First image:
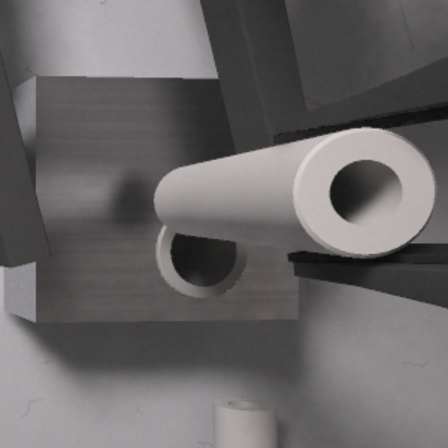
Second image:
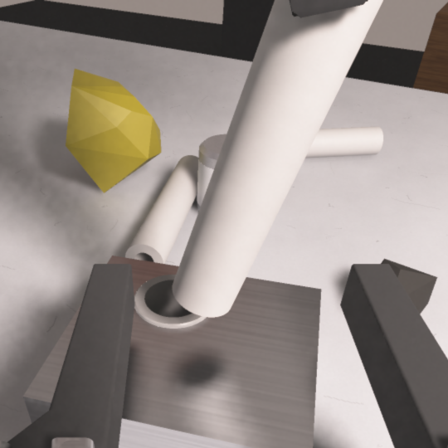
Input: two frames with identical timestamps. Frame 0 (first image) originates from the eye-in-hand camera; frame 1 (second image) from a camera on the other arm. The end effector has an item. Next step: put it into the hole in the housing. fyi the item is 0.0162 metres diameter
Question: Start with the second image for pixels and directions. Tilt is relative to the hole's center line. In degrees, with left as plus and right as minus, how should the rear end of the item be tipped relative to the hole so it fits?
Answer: +15.3°
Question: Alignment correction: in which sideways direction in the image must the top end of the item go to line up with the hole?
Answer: Left
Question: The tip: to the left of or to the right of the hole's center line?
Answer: Right
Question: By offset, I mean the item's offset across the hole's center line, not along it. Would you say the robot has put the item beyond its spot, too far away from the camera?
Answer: No
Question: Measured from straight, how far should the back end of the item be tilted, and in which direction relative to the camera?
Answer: 2.5°, away from the camera
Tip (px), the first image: x=190, y=200
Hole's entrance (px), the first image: x=203, y=252
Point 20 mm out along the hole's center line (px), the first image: x=251, y=255
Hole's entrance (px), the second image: x=173, y=297
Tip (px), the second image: x=202, y=294
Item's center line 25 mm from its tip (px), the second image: x=236, y=214
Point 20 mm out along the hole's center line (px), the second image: x=173, y=241
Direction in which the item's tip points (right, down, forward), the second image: [-0.27, 0.69, 0.67]
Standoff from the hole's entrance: 13.8 mm
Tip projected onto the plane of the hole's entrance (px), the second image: x=200, y=332
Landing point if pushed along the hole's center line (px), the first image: x=161, y=202
